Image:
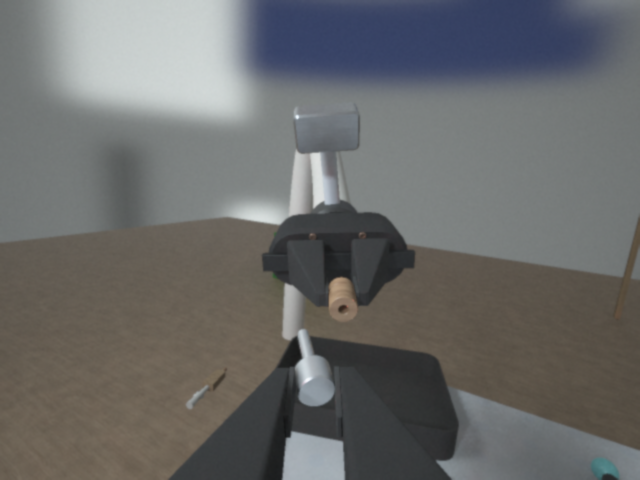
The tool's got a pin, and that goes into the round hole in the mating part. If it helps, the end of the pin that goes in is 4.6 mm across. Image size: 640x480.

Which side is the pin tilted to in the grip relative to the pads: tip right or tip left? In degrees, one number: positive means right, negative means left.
-11.9
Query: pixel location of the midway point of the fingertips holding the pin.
(315, 375)
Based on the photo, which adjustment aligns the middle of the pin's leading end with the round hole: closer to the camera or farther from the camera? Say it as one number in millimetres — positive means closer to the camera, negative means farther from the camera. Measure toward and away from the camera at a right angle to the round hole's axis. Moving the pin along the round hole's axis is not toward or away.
-3.6
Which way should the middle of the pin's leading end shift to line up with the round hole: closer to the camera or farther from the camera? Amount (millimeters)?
3.6 mm farther
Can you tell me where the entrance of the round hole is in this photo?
(343, 309)
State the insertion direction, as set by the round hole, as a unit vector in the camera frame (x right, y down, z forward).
[0.01, -0.31, 0.95]
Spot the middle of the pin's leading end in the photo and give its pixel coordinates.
(303, 333)
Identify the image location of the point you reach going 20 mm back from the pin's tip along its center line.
(311, 366)
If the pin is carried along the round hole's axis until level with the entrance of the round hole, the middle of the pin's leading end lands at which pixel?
(306, 303)
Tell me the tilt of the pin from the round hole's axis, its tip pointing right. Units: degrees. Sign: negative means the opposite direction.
-11.9
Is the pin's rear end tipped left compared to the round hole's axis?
No
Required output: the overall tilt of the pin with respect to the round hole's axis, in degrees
12.1
